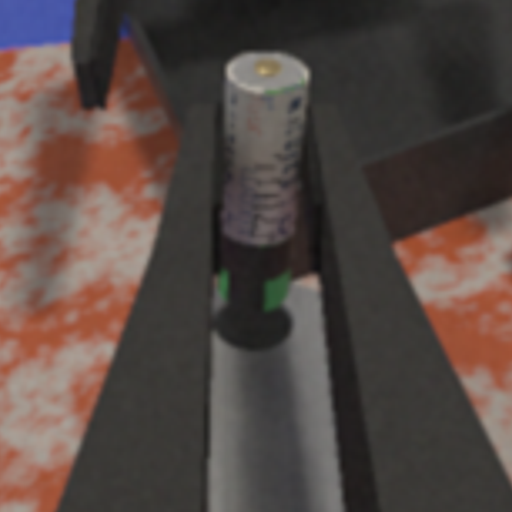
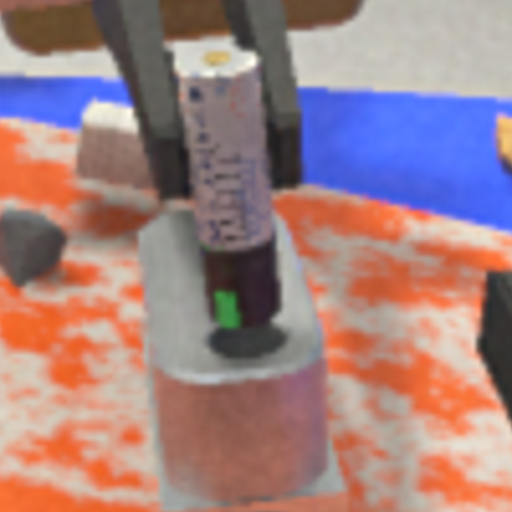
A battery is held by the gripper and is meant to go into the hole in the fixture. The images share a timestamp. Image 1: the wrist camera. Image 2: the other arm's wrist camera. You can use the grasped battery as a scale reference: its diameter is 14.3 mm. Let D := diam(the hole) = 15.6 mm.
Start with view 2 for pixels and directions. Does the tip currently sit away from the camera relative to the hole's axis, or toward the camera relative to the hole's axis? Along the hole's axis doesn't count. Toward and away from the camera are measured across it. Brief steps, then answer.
View 2: tip at (245, 310), hole at (246, 336)
View 1: tip at (253, 289), hole at (253, 322)
Let g be the gap along the axis, d the offset away from view 2's camera, and s the offset to the right in view 2
s ≈ 0.2 mm
In view 2 it looks 4.9 mm out along the axis: 0.86 g + 0.5 d = 4.9
In view 1 it looks 6.5 mm out along the axis: 0.74 g - 0.67 d + 0.03 s = 6.5
Solving: g = 6.9 mm, d = -2.1 mm
Answer: Toward

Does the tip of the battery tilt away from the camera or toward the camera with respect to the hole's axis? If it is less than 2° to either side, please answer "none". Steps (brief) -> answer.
If it were straight, the battery would be seen about 61° from end-on
It's seen about 61° from end-on
Its rear end leans 61 - 61 = 0°
Answer: none
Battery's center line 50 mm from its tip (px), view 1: (267, 70)
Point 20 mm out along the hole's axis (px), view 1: (254, 243)
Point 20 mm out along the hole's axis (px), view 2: (240, 243)
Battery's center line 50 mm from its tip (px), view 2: (216, 61)
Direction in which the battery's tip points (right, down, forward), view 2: [0.15, 0.87, 0.48]
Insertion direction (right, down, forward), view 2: [0.11, 0.87, 0.48]
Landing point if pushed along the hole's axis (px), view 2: (247, 341)
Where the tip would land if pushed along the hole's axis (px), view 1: (252, 315)
